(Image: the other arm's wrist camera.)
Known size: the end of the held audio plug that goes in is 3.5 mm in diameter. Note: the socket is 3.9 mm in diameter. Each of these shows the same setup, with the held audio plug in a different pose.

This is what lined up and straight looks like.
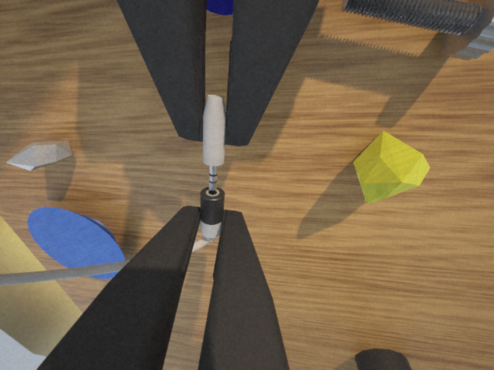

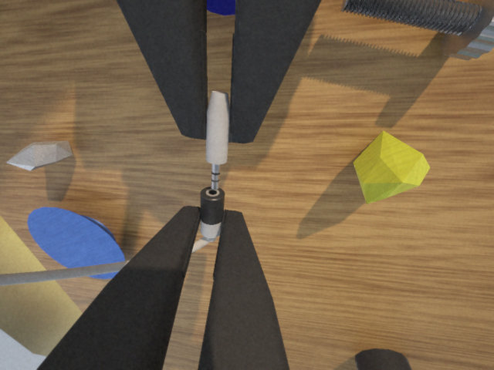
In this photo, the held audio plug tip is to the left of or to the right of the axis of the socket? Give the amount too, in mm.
right, 1.0 mm
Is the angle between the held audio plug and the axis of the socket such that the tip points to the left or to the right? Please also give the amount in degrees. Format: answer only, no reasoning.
left, 1°
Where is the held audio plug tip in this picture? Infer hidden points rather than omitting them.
(214, 188)
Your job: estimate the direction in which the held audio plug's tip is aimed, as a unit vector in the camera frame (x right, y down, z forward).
[-0.13, 0.85, 0.52]

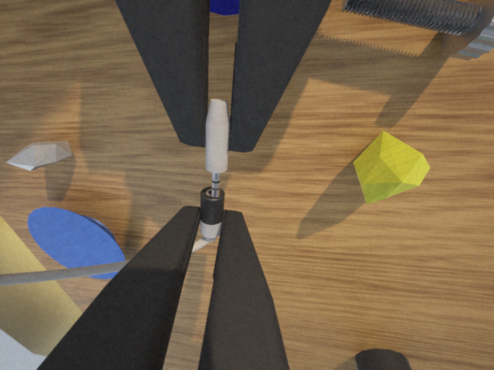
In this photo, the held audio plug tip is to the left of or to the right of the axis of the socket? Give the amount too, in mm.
right, 1.3 mm
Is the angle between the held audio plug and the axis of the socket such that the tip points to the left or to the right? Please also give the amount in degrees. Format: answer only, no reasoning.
0°
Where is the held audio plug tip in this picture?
(215, 196)
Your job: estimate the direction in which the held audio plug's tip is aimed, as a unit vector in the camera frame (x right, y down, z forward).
[-0.12, 0.84, 0.52]

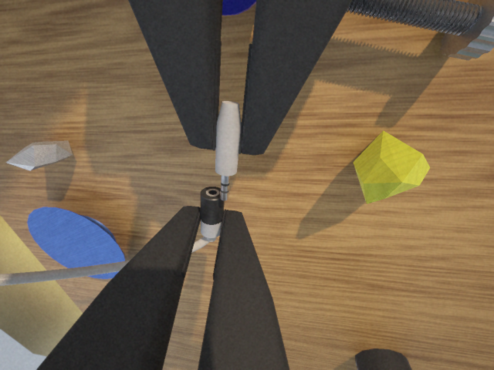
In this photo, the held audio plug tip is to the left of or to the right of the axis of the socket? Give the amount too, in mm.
right, 5.2 mm
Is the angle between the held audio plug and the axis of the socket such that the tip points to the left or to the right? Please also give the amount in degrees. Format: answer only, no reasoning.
0°
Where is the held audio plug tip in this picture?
(224, 199)
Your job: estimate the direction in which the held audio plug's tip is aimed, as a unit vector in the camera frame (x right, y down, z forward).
[-0.12, 0.84, 0.52]

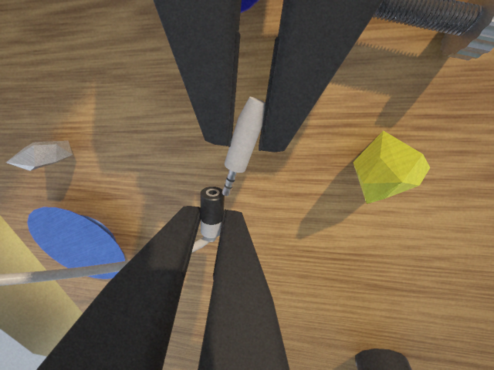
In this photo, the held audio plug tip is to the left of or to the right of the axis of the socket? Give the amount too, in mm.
right, 5.7 mm
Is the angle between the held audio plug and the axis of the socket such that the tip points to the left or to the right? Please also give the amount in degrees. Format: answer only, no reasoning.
left, 12°
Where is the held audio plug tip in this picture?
(225, 194)
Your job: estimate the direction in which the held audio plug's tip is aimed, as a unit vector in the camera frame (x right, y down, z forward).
[-0.32, 0.80, 0.52]

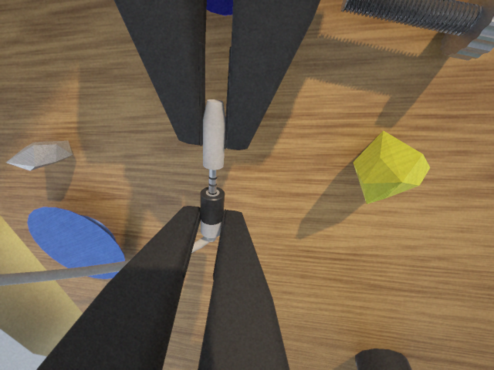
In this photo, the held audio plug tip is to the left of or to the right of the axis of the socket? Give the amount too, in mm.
0.0 mm
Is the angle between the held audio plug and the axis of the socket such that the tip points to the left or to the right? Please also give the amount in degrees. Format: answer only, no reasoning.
0°
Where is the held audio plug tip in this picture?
(212, 192)
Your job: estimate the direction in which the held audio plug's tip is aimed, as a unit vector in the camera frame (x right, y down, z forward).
[-0.12, 0.84, 0.52]

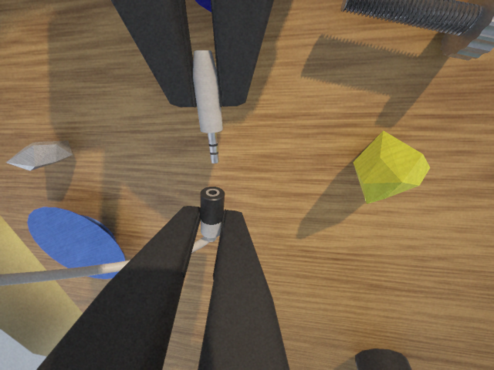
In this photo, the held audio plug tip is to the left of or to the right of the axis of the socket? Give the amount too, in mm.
right, 0.8 mm
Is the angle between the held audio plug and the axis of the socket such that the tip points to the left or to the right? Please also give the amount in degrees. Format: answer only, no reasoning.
right, 8°
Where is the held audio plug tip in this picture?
(215, 162)
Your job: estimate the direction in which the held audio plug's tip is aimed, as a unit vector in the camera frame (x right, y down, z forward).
[0.02, 0.86, 0.51]

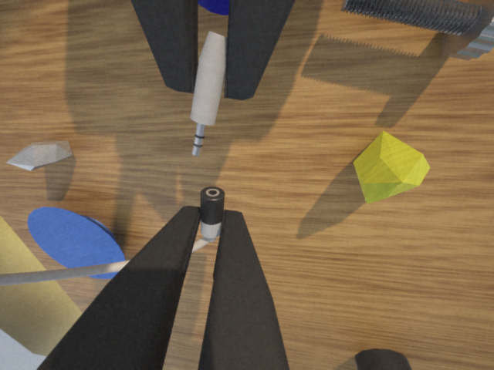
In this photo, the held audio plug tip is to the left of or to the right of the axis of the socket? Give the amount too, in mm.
left, 6.9 mm
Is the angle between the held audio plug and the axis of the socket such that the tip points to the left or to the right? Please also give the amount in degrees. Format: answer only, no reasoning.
left, 10°
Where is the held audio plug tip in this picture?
(196, 155)
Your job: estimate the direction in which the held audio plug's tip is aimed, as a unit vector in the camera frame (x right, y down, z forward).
[-0.30, 0.80, 0.52]
